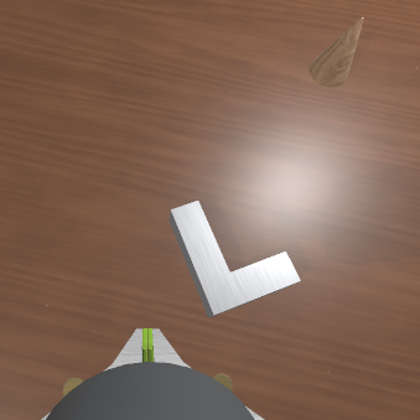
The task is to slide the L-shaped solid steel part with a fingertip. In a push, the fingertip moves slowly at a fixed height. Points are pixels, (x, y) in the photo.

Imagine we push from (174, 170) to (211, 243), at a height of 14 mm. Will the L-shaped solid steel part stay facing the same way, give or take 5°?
Yes.
